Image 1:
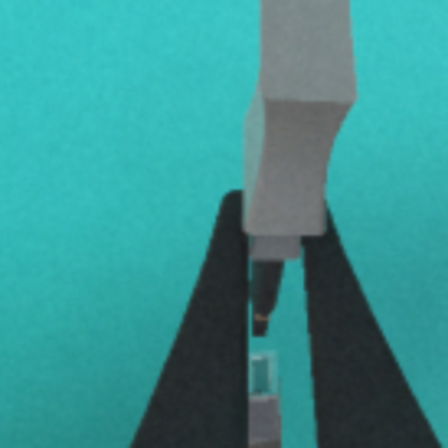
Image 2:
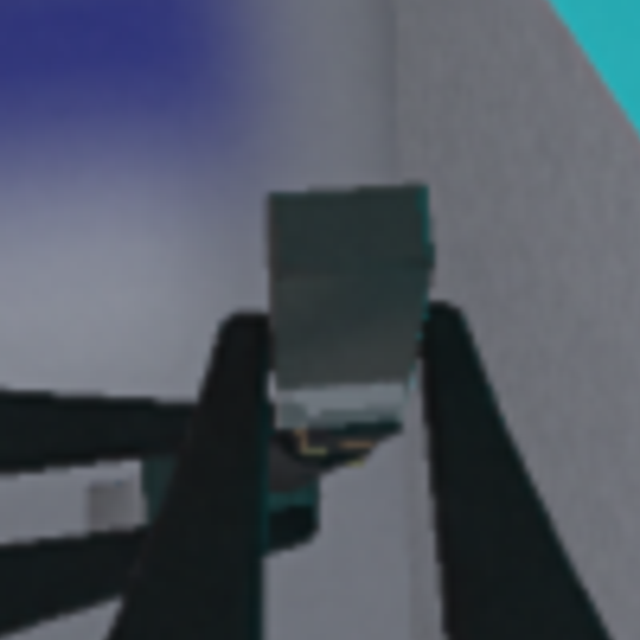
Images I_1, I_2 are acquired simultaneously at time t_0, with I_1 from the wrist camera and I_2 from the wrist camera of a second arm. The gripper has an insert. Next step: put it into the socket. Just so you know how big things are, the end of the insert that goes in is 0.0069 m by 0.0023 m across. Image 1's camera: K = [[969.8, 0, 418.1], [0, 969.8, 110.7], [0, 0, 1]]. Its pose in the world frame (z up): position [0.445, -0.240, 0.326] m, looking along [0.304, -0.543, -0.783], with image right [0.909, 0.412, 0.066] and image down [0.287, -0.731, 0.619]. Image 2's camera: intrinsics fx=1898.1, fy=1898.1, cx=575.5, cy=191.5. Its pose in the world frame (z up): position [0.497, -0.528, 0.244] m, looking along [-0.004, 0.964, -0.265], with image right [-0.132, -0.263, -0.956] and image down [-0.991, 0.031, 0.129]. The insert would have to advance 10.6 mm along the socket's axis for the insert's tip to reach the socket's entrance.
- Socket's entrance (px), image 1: [260, 373]
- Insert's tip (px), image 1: [258, 318]
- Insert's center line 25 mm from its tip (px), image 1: [271, 239]
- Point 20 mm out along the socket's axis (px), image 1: [256, 288]
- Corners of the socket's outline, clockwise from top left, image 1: [252, 358], [267, 356], [269, 389], [253, 391]
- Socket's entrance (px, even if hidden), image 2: [338, 390]
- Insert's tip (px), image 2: [365, 420]
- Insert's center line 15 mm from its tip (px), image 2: [311, 448]
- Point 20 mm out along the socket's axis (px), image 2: [334, 451]
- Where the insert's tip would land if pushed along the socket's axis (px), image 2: [370, 386]
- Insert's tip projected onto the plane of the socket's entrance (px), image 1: [260, 361]
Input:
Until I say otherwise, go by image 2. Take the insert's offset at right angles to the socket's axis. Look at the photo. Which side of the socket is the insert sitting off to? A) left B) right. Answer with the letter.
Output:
B
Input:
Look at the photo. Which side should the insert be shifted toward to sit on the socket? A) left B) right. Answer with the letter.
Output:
A
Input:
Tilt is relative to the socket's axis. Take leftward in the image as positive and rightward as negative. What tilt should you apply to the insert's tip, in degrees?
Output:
18°
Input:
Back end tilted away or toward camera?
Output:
away
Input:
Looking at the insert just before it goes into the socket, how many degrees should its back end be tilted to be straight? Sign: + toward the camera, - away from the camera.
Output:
+3°
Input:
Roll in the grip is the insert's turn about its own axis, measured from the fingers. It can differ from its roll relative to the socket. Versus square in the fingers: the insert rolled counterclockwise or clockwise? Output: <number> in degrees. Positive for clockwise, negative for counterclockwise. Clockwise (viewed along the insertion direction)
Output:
1
